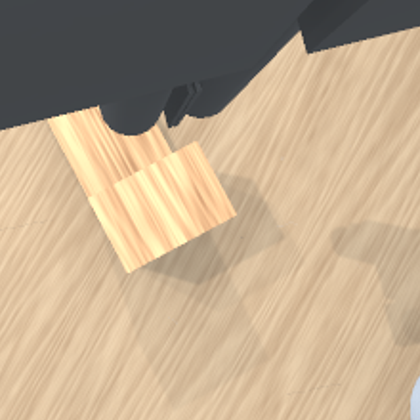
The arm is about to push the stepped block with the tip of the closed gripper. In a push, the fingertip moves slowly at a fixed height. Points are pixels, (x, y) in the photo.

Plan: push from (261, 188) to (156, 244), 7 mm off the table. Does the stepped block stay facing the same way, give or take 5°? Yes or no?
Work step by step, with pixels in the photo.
In the photo, it goes mostly left.
The center of mass is at (142, 191). Projected to the push's height, it's at (140, 195).
The push's line passes below the center of mass.
Pushing left, below the center of mass, turns it clockwise.
Answer: No
